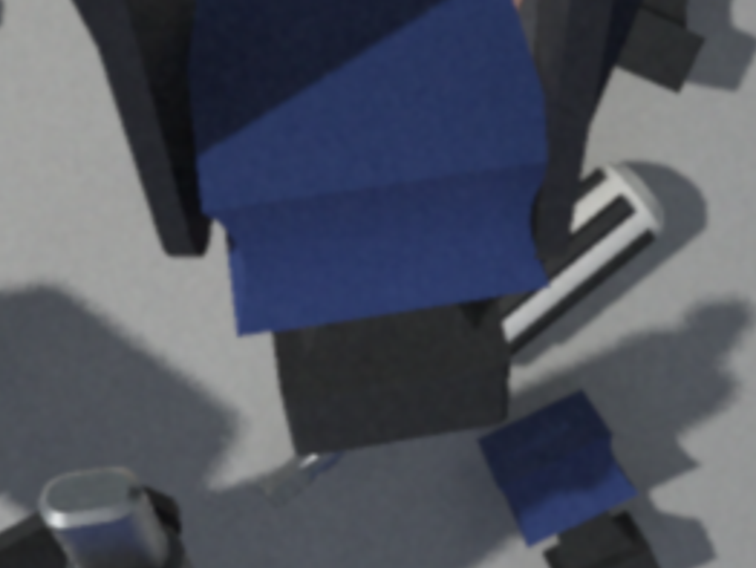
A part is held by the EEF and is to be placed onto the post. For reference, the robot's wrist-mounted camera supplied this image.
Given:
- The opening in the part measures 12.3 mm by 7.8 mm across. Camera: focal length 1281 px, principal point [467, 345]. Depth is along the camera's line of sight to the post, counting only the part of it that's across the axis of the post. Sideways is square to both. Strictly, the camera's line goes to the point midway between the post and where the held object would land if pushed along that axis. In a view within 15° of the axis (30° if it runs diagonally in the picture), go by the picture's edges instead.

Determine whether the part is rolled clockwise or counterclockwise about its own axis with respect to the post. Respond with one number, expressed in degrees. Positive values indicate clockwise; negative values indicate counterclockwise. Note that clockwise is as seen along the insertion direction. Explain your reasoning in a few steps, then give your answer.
Across its leading end, its midline runs from [284, 386] to [492, 352]
Matched to the post, that would run from [284, 383] to [493, 354]
So it's rolled about 1° counterclockwise
=> -1
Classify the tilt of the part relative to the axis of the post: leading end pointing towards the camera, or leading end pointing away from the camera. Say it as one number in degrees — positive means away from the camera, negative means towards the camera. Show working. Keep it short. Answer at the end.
If it were straight, the part would be seen about 32° from end-on
It's seen about 32° from end-on
Its back end leans 32 - 32 = 0°
=> 0
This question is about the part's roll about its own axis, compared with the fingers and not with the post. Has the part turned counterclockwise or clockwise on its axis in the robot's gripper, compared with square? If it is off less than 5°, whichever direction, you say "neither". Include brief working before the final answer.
Across its leading end, its midline runs from [284, 386] to [492, 352]
Square in the fingers, that would run from [283, 370] to [494, 367]
So it's rolled about 10° counterclockwise
=> Counterclockwise
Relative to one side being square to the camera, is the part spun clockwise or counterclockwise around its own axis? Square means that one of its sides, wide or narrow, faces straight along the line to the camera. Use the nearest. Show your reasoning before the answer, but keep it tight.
Across its leading end, its midline runs from [284, 386] to [492, 352]
Square to the camera, that would run from [283, 378] to [494, 359]
So it's rolled about 5° counterclockwise
=> Counterclockwise
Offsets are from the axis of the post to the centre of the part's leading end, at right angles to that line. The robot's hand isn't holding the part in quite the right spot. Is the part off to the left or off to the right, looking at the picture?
It's off to the right.
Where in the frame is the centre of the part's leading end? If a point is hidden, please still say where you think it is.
[389, 368]
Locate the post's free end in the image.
[87, 492]
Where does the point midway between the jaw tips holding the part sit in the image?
[371, 218]
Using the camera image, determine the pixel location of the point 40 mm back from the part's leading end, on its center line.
[366, 119]
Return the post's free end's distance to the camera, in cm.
15.1 cm
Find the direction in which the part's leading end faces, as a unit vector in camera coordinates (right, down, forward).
[0.00, 0.54, 0.84]
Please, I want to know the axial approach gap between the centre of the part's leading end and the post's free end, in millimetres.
9.8 mm
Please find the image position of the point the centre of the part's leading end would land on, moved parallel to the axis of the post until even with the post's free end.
[393, 413]
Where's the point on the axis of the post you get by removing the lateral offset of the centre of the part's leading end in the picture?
[64, 450]
